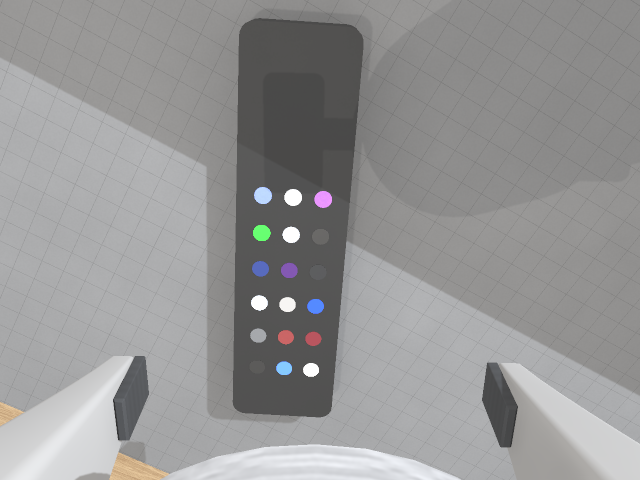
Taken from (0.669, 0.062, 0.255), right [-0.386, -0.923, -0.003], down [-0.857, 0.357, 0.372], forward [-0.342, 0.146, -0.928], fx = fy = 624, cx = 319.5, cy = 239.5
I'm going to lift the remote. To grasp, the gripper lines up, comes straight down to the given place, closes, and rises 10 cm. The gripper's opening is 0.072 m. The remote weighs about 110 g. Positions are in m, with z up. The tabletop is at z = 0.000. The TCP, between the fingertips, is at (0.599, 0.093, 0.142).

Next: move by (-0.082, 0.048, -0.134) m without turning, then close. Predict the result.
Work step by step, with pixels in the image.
Open fingertips: (215, 382) and (368, 384)
Their height above the table: 0.008 m
Way in: clear.
The fingers overlap it by 0.011 m from their tips.
Width at the pads: 0.045 m
Once gripped, the pads press on it head-on.
Weight: about 110 g
Center of mass: (291, 235), 0.075 m horizontally from the middle of where it's gripped
The pads can hold that.
Answer: It's held firmly, and lifts cleanly.

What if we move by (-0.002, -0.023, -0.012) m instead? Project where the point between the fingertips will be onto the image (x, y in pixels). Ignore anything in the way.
(412, 319)

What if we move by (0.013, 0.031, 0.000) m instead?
(161, 378)

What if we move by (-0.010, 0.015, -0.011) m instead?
(275, 403)

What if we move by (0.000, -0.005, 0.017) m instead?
(337, 420)
